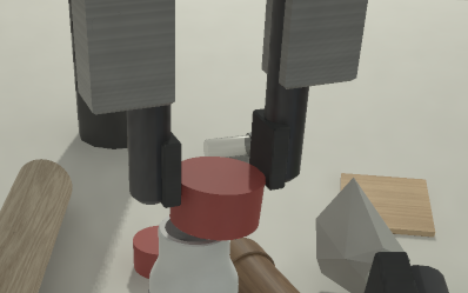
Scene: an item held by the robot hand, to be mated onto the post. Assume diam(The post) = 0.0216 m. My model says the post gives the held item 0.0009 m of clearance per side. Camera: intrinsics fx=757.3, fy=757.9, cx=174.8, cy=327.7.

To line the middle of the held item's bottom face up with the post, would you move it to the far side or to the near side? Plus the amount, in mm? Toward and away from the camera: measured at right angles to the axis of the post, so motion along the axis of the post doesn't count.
0.4 mm to the near side

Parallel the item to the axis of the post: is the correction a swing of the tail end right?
No

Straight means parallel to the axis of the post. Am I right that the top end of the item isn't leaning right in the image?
No

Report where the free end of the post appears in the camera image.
(194, 226)

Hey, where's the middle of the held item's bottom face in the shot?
(214, 219)

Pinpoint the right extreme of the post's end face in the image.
(229, 227)

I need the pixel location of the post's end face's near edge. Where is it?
(193, 244)

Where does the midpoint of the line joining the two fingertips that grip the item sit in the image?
(216, 187)

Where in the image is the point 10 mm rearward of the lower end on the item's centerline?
(217, 188)

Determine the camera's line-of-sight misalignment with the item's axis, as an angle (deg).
63

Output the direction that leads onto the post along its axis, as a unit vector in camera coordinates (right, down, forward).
[0.00, 0.80, 0.61]

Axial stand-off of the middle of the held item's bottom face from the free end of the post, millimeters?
2.5 mm

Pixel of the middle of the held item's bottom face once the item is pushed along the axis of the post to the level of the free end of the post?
(213, 226)

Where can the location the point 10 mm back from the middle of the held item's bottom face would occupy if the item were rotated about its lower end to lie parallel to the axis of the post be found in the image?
(215, 188)
